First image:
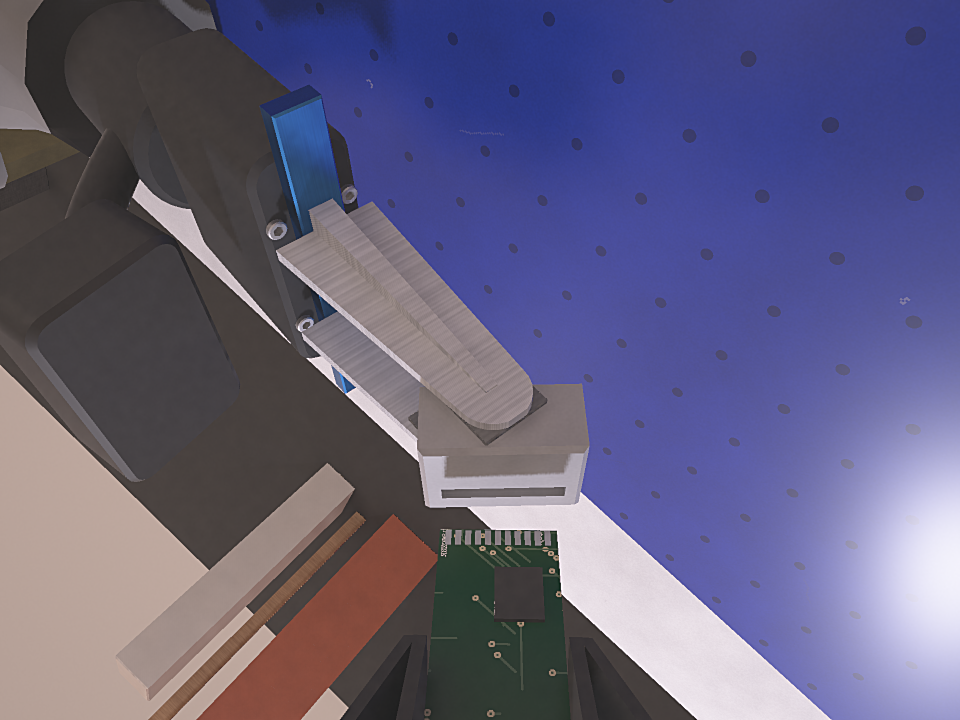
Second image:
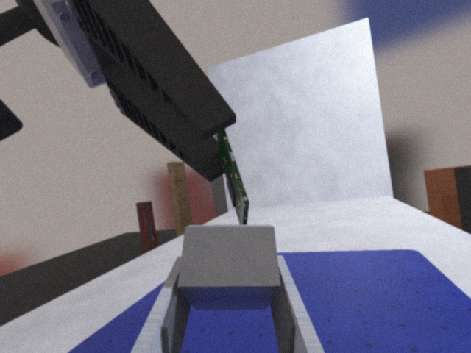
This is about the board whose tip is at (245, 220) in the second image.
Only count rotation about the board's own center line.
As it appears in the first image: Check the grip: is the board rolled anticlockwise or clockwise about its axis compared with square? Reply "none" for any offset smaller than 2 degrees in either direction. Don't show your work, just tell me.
none
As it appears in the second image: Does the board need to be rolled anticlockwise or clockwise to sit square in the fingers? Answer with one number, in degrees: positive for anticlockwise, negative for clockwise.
0
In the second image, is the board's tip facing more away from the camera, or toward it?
toward
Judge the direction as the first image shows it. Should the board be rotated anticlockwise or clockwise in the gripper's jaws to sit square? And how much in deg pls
0 degrees
